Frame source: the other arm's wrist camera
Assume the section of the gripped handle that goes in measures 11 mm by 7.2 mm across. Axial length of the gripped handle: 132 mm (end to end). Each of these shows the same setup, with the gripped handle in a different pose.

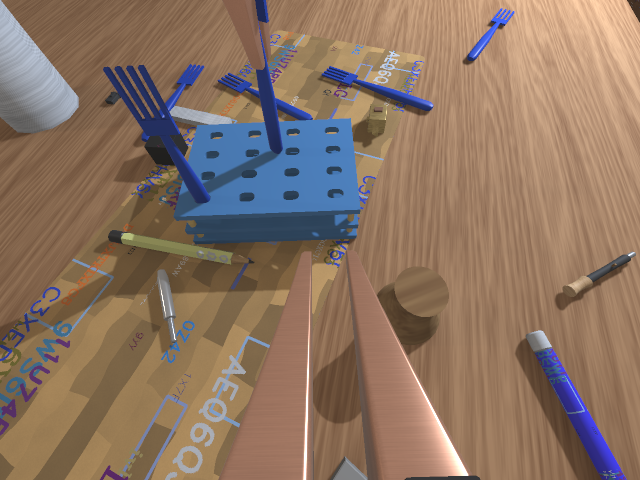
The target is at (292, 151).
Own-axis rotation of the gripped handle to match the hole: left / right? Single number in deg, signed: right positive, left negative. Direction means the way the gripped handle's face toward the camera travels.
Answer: 29.6
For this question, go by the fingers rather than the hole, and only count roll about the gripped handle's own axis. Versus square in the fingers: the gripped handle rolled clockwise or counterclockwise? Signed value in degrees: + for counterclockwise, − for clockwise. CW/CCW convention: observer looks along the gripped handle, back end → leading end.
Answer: -11.5
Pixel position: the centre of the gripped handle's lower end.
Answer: (277, 151)
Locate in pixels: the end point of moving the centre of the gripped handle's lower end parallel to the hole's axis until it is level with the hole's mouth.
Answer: (277, 151)
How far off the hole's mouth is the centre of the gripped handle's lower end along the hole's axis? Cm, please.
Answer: 0.02 cm

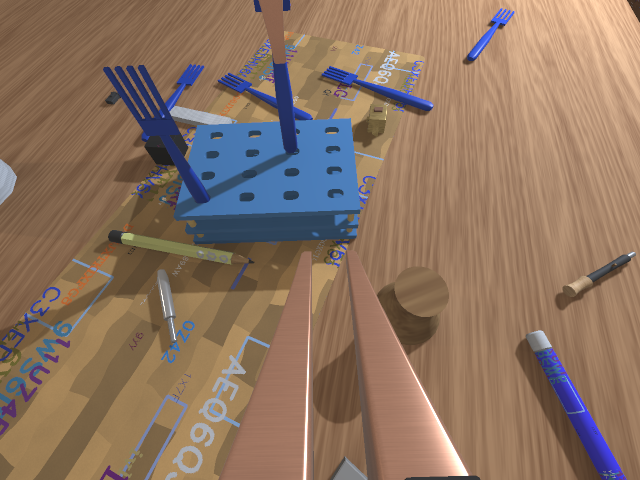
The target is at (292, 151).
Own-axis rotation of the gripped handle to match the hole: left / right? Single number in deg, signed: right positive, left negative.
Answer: -0.9
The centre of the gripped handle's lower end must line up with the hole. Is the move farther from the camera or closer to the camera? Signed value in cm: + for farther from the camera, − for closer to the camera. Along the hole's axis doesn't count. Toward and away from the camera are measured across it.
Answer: 0.18
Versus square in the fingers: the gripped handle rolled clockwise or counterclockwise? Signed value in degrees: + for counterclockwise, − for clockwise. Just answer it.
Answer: -4.1
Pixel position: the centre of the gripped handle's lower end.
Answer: (291, 151)
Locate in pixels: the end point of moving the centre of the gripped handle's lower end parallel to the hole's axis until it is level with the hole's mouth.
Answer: (291, 153)
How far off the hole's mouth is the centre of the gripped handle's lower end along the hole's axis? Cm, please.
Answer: 0.18 cm
